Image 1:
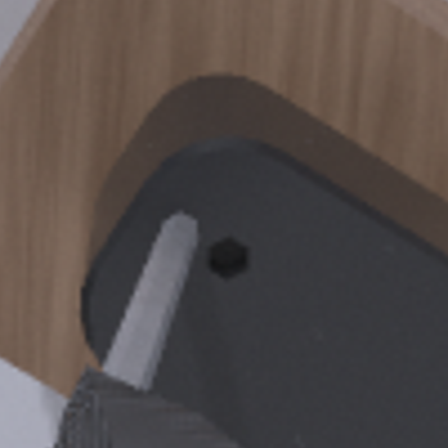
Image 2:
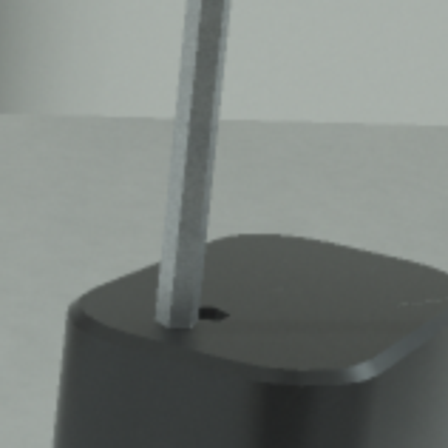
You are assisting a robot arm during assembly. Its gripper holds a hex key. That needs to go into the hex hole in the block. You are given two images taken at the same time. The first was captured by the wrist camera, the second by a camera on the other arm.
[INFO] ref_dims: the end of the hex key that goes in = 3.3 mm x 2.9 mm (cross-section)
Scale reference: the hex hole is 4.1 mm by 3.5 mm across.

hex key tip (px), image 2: (176, 323)
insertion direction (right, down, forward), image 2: [-0.12, 0.98, 0.14]
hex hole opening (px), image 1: (228, 258)

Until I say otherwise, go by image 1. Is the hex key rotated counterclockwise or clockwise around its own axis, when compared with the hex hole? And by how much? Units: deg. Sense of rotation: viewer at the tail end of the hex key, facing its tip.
Can't tell exactly from this view: probably between 15 degrees clockwise and 13 degrees counterclockwise. I'd look again from closer, or from another side.
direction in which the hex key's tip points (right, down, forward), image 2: [-0.11, 0.96, 0.24]
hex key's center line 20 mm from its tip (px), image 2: (202, 68)
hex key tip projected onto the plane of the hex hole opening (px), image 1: (181, 228)
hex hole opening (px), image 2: (205, 313)
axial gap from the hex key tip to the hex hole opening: 0.3 mm
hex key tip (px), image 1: (181, 229)

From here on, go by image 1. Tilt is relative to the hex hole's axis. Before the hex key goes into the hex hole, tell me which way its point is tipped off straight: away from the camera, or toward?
Away
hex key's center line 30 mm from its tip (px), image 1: (141, 337)
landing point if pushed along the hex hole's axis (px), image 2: (175, 326)

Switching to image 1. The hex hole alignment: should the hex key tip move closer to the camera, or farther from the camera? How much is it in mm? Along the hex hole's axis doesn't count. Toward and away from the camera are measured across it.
farther, 3.0 mm

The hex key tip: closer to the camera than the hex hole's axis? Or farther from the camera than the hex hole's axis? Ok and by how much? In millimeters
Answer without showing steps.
closer, 3.0 mm

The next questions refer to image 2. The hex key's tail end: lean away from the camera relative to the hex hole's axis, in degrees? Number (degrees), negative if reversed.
-6

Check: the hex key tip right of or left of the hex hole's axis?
left
